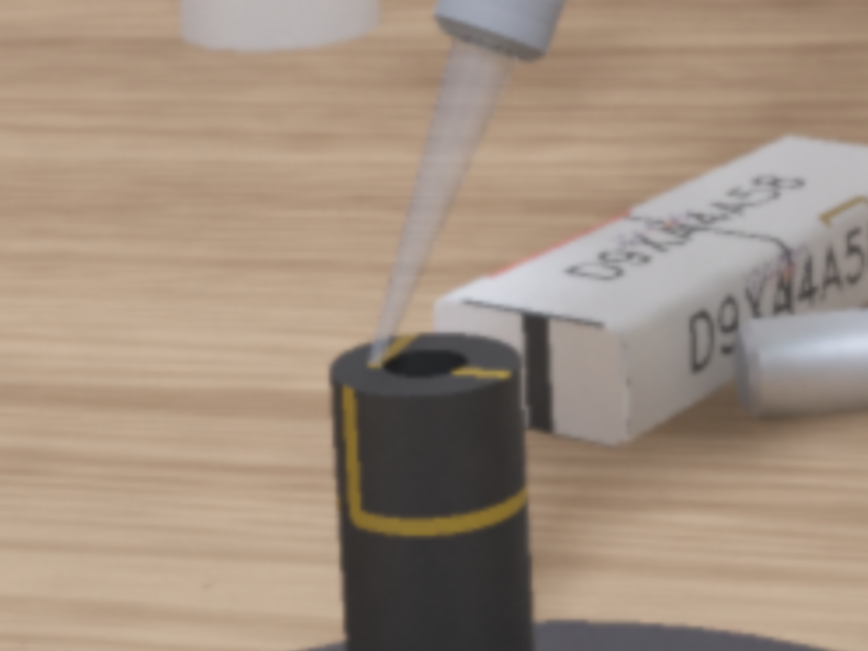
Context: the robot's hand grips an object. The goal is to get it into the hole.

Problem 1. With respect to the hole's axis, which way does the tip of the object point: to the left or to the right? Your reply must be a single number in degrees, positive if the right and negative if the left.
-23
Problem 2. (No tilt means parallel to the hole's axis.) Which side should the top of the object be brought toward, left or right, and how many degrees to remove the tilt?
Left, 23°
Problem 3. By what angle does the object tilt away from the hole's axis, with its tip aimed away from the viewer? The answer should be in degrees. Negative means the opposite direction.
-17
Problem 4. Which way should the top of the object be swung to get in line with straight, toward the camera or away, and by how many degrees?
Toward the camera, 17°
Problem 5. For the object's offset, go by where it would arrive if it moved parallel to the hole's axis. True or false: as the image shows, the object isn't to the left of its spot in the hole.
False
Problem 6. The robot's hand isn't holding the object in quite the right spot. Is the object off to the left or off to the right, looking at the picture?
It's off to the left.
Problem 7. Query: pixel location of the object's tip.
(374, 364)
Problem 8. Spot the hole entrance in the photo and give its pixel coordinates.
(425, 363)
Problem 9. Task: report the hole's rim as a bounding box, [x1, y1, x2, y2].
[382, 349, 468, 377]
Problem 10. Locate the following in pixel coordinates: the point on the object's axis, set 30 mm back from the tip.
(489, 36)
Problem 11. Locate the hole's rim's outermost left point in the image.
(382, 366)
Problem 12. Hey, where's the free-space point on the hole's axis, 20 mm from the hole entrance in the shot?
(413, 139)
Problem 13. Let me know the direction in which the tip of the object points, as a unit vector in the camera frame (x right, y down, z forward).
[-0.33, 0.93, -0.16]
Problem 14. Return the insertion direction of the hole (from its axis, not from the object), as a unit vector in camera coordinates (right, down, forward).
[0.05, 0.99, 0.14]
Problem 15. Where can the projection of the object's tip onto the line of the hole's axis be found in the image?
(424, 358)
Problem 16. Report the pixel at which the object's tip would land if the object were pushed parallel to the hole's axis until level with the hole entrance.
(374, 368)
